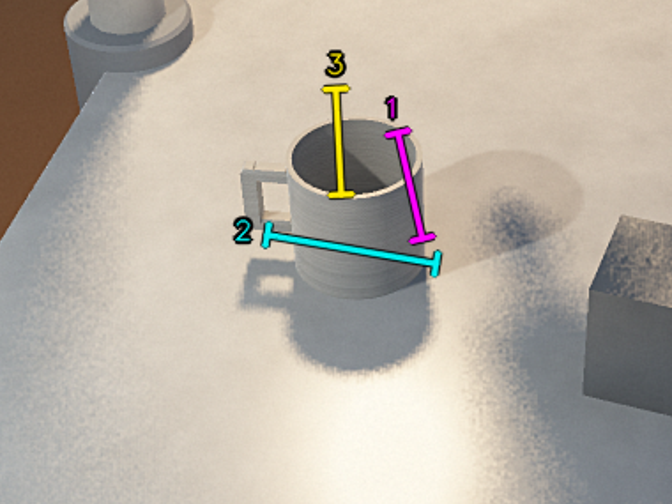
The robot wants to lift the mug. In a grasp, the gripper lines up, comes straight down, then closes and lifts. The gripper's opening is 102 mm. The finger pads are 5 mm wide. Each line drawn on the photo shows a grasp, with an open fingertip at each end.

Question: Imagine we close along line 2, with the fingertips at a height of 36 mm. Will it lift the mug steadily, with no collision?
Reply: No.
